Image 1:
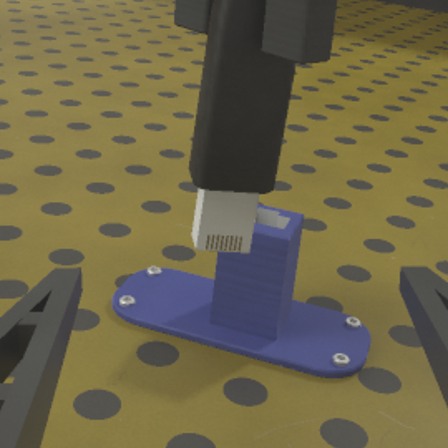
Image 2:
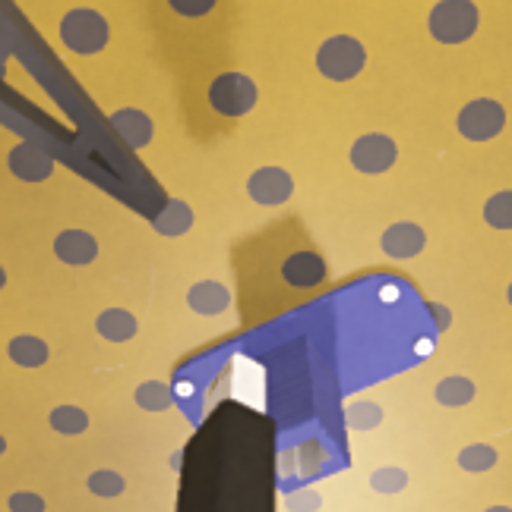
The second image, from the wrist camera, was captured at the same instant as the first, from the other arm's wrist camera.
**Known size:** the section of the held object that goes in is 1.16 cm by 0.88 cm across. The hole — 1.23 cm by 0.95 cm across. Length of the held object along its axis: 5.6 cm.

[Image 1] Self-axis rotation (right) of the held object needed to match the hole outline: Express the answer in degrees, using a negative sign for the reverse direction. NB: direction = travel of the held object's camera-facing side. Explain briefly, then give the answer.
Across its leading end, its midline runs from (193, 243) to (246, 246)
Matched to the hole, that would run from (194, 237) to (245, 252)
So it's rolled about 28° right
So: -28

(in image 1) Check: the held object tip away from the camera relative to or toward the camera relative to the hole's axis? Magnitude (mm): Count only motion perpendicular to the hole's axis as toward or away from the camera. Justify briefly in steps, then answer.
Image 1: leading end at (220, 244), hole at (263, 218)
Image 2: leading end at (233, 377), hole at (298, 458)
Let g be the gap along the axis, d the offset away from image 1's camera, and s the offset to the right in image 1
s ≈ -9.3 mm
In image 1 it looks -6.9 mm out along the axis: 0.91 g + 0.41 d + 0.01 s = -6.9
In image 2 it looks -11.5 mm across the axis (right is positive): 0.64 d - 0.77 s = -11.5
Solving: g = 5.7 mm, d = -29.2 mm
So: Toward, 29.2 mm

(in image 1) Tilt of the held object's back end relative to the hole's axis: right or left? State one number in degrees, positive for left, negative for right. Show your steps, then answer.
Leading end at (220, 244)
50 mm back along its center line: (256, 17)
If it were straight, that would be at (245, 15)
The difference has a component of 11.1 px right
At about 5.09 px/mm, that's 11.1 / 5.09 = 2.2 mm
Its back end leans asin(2.2 / 50) = 3° that way, so its leading end points left
So: -3

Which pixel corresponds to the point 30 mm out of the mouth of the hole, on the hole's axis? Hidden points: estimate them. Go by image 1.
(278, 103)

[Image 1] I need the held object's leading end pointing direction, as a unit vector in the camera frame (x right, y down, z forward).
[-0.14, 0.94, 0.31]

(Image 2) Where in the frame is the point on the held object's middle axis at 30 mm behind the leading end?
(224, 501)

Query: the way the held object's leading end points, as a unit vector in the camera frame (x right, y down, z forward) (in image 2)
[0.06, -0.44, 0.89]

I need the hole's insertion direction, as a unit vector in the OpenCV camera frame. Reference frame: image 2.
[0.02, -0.43, 0.90]

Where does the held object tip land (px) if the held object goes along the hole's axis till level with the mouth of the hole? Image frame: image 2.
(234, 359)

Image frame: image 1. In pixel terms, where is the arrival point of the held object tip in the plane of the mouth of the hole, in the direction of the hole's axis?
(217, 267)
